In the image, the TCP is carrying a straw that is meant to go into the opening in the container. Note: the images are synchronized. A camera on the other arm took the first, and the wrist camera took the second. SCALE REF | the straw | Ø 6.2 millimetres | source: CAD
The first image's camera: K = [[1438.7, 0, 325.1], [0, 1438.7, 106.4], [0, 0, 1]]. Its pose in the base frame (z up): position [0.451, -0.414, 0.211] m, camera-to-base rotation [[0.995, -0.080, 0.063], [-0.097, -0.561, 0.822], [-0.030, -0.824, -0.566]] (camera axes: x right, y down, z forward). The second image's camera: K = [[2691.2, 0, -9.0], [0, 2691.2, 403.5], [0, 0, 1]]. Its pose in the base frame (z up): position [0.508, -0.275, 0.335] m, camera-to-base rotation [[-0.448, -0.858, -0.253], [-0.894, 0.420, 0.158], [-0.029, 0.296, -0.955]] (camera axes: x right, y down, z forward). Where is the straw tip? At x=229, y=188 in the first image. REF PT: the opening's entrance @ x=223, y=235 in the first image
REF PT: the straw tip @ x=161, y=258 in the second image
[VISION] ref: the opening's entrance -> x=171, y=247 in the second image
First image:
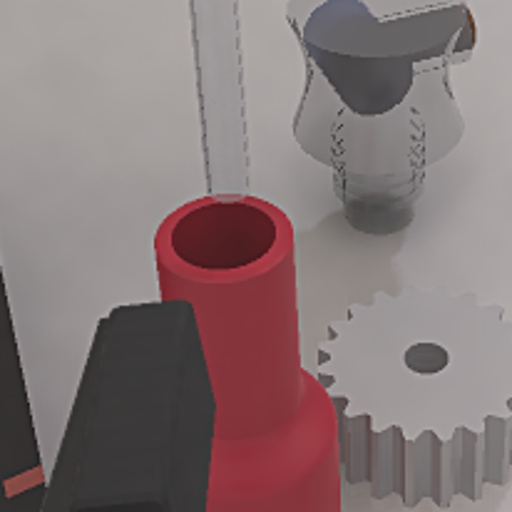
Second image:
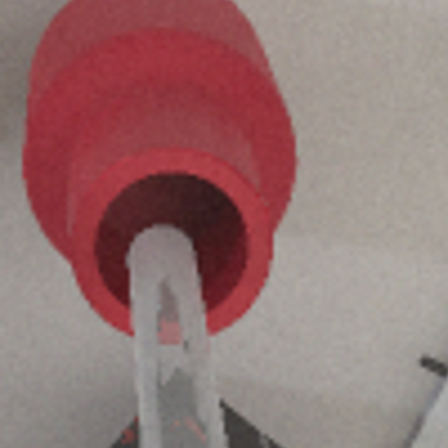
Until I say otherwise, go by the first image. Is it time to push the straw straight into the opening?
Yes. It's lined up and straight, so push it straight in.
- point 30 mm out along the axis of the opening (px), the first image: x=207, y=55
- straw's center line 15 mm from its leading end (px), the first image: x=221, y=99
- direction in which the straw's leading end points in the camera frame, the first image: [0.03, 0.82, 0.57]
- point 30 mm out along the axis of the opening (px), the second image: x=183, y=331
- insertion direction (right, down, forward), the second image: [0.03, -0.30, 0.95]
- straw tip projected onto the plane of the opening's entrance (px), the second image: x=159, y=238
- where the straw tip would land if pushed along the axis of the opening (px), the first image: x=232, y=230
